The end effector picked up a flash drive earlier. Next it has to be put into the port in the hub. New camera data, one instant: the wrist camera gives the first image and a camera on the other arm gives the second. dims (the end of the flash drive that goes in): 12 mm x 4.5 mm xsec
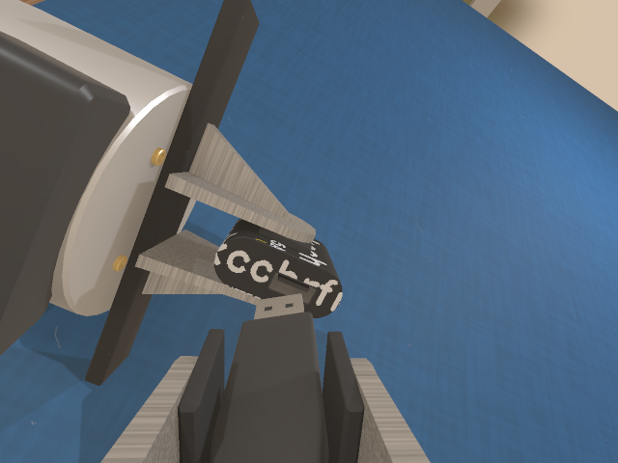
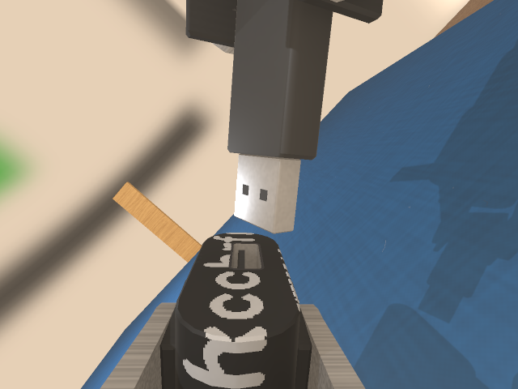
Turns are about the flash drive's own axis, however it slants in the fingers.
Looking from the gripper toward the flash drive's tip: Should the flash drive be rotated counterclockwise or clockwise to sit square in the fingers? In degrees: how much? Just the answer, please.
clockwise, 12 deg

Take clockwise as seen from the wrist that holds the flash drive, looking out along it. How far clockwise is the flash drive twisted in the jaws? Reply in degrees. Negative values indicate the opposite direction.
-12

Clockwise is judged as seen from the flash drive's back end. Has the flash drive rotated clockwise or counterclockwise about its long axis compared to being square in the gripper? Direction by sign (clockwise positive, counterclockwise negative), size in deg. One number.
-12
